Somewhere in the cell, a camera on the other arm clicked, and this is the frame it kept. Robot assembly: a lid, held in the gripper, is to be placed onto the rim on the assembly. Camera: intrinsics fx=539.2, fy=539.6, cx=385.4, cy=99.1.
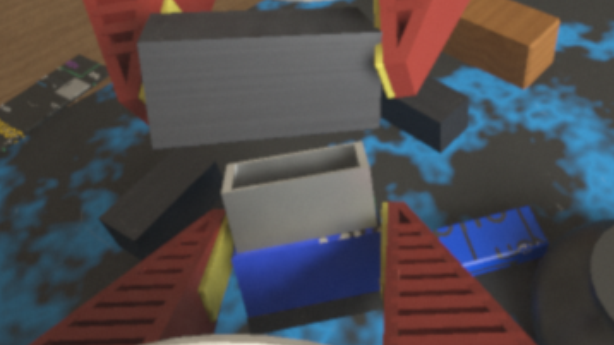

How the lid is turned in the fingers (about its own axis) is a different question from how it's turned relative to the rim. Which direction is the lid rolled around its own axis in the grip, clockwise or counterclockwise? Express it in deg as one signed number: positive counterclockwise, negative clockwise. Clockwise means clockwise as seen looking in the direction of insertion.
+22

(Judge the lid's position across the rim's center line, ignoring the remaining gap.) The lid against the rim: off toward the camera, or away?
toward the camera

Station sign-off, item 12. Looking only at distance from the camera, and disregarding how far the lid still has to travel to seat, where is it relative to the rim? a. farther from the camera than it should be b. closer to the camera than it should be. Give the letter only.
b

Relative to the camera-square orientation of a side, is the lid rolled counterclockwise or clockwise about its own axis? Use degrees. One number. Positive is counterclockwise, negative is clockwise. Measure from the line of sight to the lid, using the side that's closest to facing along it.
+4

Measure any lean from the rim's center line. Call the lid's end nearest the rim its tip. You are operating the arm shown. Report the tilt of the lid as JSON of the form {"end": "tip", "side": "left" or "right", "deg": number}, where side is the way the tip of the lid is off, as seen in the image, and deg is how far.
{"end": "tip", "side": "left", "deg": 8}

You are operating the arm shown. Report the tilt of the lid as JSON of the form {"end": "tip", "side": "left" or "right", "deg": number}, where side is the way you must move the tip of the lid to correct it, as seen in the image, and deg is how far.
{"end": "tip", "side": "right", "deg": 8}

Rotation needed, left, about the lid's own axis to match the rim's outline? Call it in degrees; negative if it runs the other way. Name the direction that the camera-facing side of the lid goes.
+6

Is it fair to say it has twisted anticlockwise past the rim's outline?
Yes

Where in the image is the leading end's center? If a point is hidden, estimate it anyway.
(267, 117)

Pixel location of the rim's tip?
(296, 165)

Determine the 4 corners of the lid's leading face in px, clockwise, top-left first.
(162, 105), (355, 91), (379, 129), (152, 150)

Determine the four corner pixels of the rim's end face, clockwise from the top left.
(227, 164), (361, 141), (369, 167), (221, 193)

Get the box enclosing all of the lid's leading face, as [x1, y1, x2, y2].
[152, 91, 379, 150]

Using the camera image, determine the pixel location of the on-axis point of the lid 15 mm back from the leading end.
(263, 42)

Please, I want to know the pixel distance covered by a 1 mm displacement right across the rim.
4.2

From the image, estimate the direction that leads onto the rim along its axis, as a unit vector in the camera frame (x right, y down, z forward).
[0.10, 0.92, 0.39]

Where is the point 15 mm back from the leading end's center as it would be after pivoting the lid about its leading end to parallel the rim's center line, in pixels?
(252, 43)

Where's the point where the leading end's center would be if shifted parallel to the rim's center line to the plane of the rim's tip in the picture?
(286, 209)
